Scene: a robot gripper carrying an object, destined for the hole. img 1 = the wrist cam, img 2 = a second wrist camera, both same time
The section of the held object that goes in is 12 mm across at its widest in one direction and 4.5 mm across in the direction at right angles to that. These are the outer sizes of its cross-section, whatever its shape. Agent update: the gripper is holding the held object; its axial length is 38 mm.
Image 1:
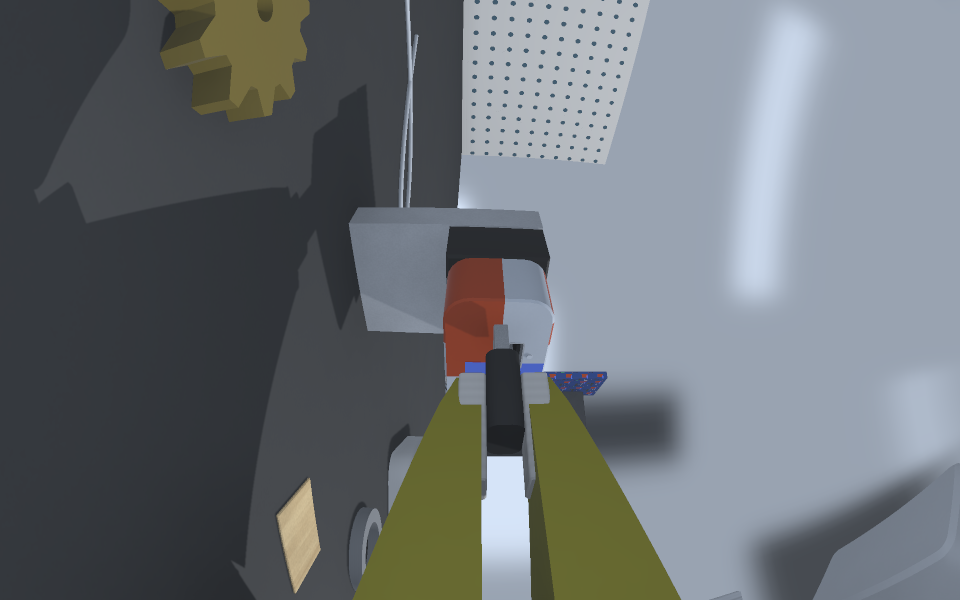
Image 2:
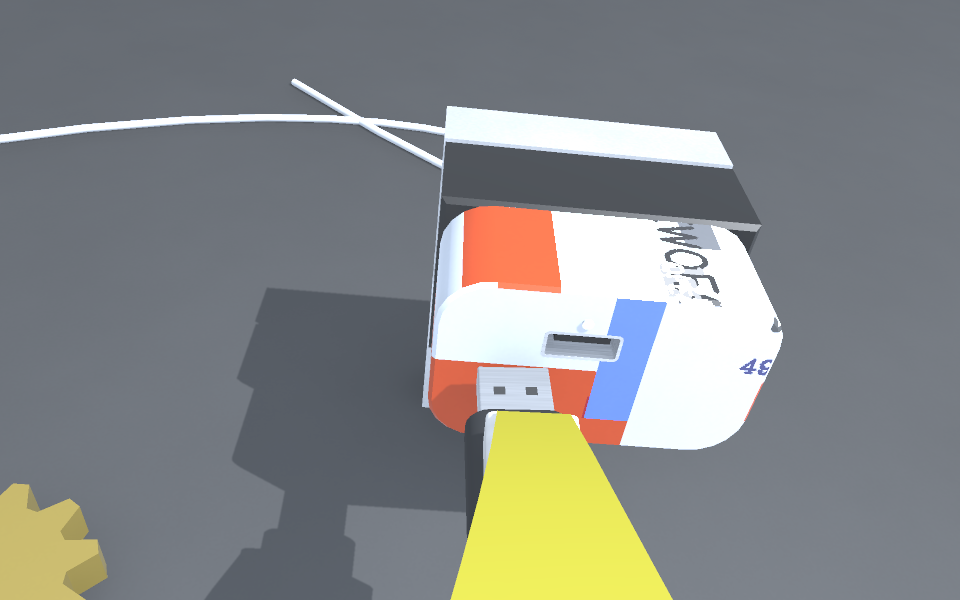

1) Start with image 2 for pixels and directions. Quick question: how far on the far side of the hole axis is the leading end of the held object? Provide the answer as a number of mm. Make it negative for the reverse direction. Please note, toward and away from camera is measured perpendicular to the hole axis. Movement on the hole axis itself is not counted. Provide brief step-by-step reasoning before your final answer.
Image 2: tip at [511, 375], hole at [582, 346]
Image 1: tip at [500, 337], hole at [514, 356]
Let g be the gap along the axis, d the offset away from image 2's camera, and s the offset to the right in image 2
s ≈ -12.3 mm
In image 2 it looks 3.2 mm out along the axis: 0.68 g + 0.73 d + 0.05 s = 3.2
In image 1 it looks -4.3 mm across the axis (right is positive): -1.0 d + 0.07 s = -4.3
Solving: g = 1.9 mm, d = 3.4 mm
So: 3.4
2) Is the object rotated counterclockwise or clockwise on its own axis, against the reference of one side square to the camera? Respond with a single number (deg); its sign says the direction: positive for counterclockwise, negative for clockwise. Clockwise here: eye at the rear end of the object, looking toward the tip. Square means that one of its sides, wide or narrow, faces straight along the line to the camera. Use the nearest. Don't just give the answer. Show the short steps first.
Across its tip, its midline runs from [476, 375] to [546, 376]
Square to the camera, that would run from [476, 379] to [546, 372]
So it's rolled about 9° clockwise
So: -9
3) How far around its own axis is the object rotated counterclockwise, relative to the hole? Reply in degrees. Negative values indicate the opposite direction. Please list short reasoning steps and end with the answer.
Across its tip, its midline runs from [476, 375] to [546, 376]
Matched to the hole, that would run from [477, 374] to [546, 377]
So it's rolled about 2° counterclockwise
So: 2
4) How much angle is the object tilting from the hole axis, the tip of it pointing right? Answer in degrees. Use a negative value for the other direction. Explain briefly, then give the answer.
Tip at [511, 375]
10 mm back along its center line: [516, 419]
If it were straight, that would be at [513, 419]
The difference has a component of 2.3 px right
At about 6.22 px/mm, that's 2.3 / 6.22 = 0.4 mm
Its rear end leans asin(0.4 / 10) = 2° that way, so its tip points left
So: -2
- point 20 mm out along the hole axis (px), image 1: [518, 402]
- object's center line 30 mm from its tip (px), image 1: [503, 415]
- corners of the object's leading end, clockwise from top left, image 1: [493, 324], [507, 324], [506, 349], [492, 349]
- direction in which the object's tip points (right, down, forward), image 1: [0.00, -0.66, 0.75]
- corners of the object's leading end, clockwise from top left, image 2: [477, 365], [548, 367], [545, 385], [476, 384]
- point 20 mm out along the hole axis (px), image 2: [596, 437]
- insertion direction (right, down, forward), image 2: [0.00, -0.63, 0.78]
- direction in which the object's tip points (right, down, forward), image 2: [-0.04, -0.63, 0.78]
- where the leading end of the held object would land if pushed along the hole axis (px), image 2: [511, 367]
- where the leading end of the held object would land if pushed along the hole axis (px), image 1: [499, 332]
